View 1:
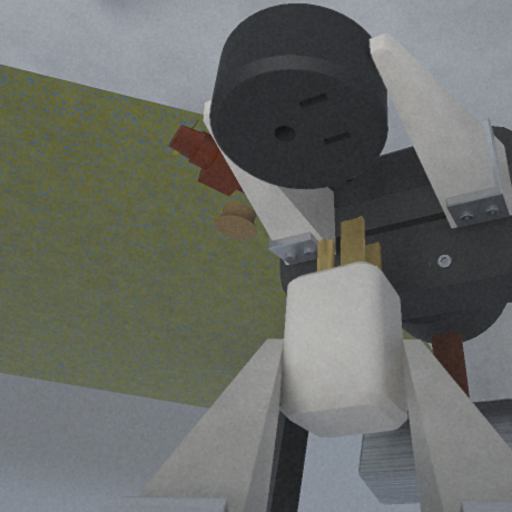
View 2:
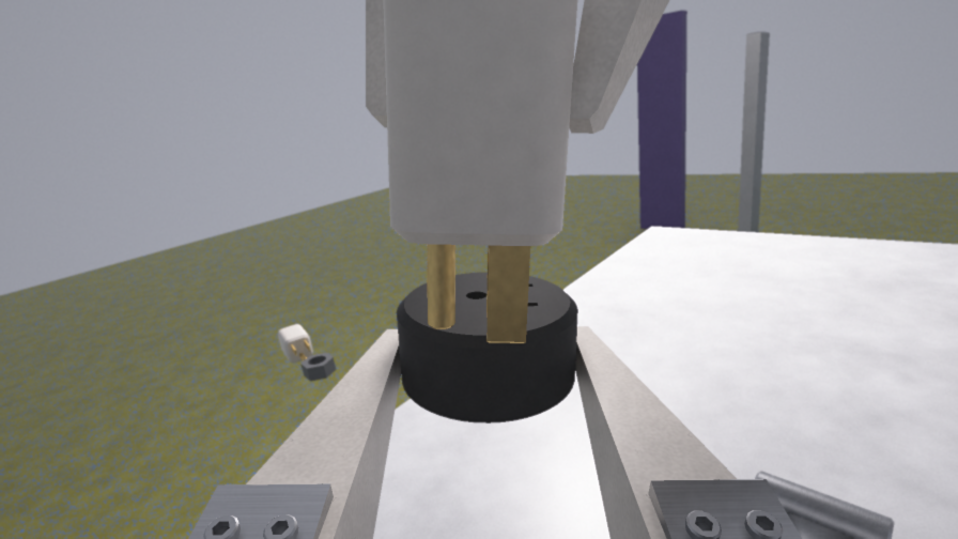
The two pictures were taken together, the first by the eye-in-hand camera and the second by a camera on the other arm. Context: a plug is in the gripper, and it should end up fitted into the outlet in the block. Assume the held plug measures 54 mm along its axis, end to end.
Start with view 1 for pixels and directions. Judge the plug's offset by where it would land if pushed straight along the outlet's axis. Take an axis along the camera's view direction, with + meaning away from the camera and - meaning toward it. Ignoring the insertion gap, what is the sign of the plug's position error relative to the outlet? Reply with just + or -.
+
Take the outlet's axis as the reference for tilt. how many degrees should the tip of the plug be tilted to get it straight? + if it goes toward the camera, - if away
+3°
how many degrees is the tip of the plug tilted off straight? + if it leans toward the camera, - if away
-3°
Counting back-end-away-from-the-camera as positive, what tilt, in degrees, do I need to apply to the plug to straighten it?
3 degrees
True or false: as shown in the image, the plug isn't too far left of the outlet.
True
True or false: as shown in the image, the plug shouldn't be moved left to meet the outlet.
False
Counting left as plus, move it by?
11.2 mm
